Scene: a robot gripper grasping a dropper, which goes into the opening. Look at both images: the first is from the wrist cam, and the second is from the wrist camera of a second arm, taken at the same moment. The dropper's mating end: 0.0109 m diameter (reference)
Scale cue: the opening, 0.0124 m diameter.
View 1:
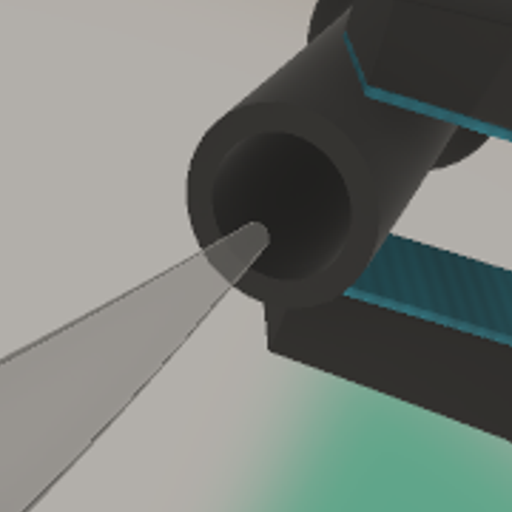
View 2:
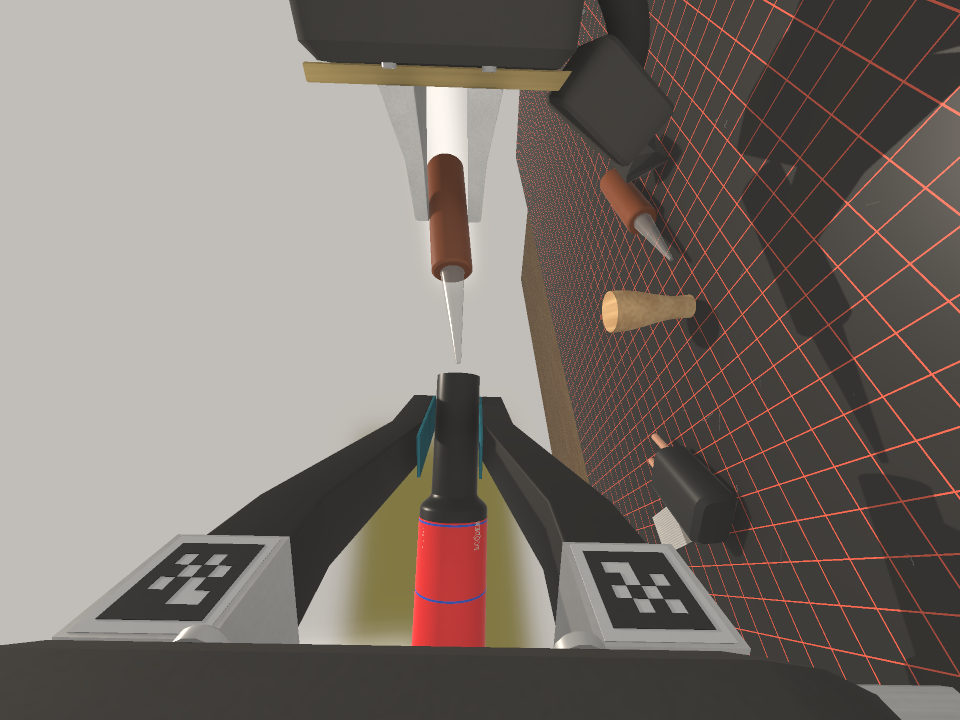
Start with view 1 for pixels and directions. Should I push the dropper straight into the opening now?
No. Tilt the dropper's rear end 6.8° right and 6.0° up in the image, pivoting on its tip. Then guide it straight in.
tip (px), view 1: (257, 235)
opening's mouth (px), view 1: (280, 207)
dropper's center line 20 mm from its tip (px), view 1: (121, 346)
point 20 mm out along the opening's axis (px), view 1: (191, 301)
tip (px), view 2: (458, 362)
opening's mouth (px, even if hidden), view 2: (458, 376)
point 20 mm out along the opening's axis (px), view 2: (460, 329)
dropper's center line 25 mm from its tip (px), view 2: (454, 309)
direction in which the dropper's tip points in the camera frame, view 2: [0.08, 0.94, -0.34]
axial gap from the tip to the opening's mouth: 6 mm
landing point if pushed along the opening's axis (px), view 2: (457, 376)
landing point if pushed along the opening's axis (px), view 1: (279, 210)
